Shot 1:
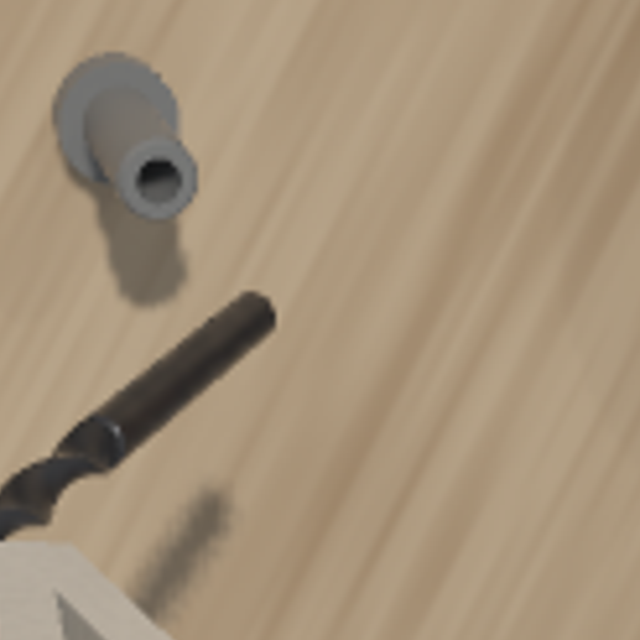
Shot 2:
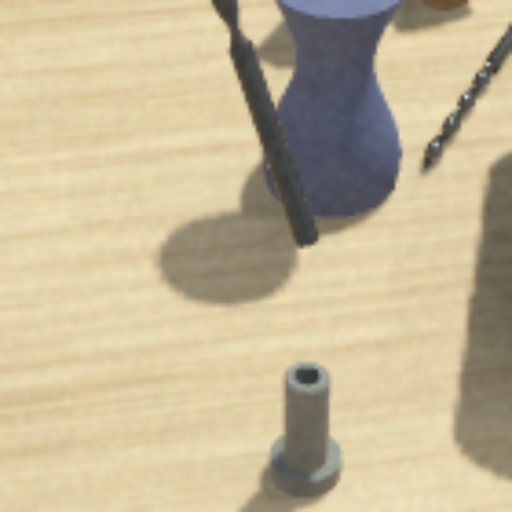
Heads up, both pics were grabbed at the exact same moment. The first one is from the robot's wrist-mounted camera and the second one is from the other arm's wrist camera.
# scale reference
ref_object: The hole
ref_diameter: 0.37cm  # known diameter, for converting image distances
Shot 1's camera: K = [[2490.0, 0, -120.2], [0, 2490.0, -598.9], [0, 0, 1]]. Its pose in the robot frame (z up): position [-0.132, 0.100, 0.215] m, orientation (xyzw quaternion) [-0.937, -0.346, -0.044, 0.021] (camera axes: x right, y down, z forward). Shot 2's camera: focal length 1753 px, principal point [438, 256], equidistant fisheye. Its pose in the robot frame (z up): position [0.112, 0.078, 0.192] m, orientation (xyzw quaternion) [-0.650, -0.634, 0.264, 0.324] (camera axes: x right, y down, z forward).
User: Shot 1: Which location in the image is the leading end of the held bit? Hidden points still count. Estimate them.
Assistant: [255, 314]
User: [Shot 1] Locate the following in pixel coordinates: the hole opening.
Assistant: [159, 181]
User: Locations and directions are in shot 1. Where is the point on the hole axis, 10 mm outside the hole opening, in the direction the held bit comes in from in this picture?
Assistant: [186, 221]
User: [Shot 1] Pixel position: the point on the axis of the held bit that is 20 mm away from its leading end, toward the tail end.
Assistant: [145, 405]
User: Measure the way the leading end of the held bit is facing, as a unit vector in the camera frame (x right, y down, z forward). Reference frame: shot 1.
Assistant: [0.47, 0.04, 0.88]
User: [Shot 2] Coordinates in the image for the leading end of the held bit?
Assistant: [308, 244]
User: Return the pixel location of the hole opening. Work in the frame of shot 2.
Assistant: [307, 375]
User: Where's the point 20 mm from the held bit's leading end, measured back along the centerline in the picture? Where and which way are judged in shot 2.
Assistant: [258, 98]
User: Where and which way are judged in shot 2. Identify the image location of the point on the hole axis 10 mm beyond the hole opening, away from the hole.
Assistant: [308, 323]
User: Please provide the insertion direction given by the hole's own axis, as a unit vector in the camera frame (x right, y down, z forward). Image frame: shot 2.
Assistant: [-0.07, 0.76, 0.65]
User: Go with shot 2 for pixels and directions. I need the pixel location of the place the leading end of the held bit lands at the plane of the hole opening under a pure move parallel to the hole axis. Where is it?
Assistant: [305, 385]
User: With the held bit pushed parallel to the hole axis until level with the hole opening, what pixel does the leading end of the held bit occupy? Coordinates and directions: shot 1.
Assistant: [175, 199]
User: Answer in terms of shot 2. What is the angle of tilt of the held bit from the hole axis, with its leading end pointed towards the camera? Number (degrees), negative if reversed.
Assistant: 27.8
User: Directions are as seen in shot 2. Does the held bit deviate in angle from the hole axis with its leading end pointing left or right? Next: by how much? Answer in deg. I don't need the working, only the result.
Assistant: 20.3 deg right
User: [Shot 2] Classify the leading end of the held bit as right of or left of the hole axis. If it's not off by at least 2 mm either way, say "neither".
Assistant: neither
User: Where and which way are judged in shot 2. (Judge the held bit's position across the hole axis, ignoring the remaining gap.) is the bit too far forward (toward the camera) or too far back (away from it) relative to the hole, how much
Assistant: too far forward, 2.0 mm
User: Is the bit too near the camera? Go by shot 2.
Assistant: Yes
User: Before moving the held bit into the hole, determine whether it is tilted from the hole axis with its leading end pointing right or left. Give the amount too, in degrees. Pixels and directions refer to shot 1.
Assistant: 33.9 deg right
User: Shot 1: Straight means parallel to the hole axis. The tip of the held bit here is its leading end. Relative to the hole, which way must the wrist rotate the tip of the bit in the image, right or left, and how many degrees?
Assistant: Left, 33.9 degrees
